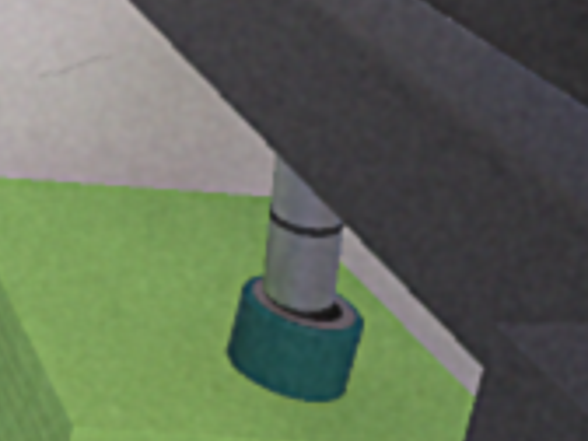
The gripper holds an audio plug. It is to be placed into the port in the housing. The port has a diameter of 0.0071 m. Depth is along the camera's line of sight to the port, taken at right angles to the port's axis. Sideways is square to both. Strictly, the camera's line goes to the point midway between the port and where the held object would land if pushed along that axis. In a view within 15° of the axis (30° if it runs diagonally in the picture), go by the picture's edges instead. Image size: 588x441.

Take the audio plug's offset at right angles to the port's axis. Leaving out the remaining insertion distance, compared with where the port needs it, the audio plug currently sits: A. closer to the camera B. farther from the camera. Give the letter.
A
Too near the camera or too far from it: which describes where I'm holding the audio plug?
Too near the camera.
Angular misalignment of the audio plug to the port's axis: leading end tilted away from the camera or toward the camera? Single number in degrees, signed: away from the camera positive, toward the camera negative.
6.8
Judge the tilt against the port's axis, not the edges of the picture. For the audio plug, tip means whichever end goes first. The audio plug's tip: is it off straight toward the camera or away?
Away, by 6.8°.
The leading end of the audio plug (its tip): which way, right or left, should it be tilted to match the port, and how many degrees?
Left, 6.4°
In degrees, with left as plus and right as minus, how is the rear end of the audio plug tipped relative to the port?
+6.4°
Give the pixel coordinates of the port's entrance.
(303, 302)
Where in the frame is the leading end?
(297, 298)
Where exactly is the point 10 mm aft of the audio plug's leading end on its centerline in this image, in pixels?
(307, 210)
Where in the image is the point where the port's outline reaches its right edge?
(342, 315)
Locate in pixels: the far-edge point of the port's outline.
(307, 287)
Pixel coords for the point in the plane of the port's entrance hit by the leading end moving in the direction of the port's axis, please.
(293, 312)
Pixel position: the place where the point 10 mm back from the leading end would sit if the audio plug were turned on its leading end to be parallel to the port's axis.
(321, 208)
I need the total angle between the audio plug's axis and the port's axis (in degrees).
9.3
